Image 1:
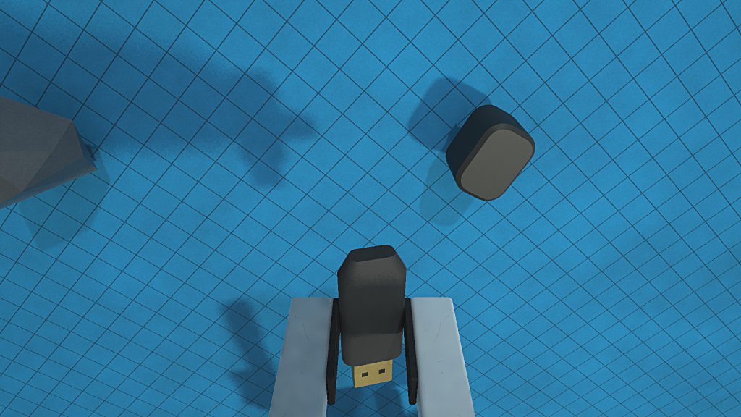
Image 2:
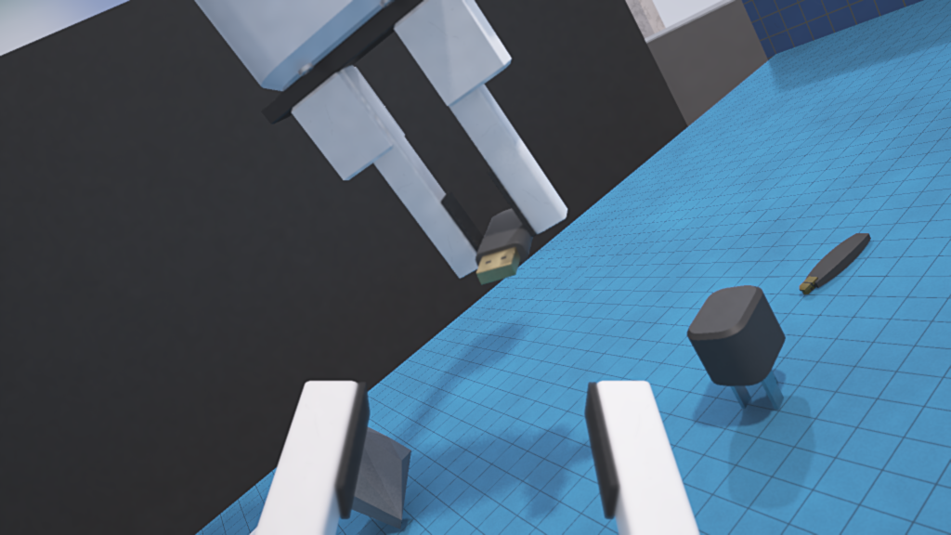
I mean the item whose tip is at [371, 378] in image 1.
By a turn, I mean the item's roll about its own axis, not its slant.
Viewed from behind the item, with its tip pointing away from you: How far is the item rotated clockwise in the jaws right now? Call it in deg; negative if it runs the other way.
-13
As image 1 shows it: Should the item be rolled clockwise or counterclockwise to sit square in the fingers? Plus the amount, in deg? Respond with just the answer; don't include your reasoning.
13 degrees clockwise
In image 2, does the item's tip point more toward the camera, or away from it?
Toward
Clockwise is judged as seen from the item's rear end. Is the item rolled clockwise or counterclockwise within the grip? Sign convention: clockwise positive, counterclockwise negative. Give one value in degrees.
-13
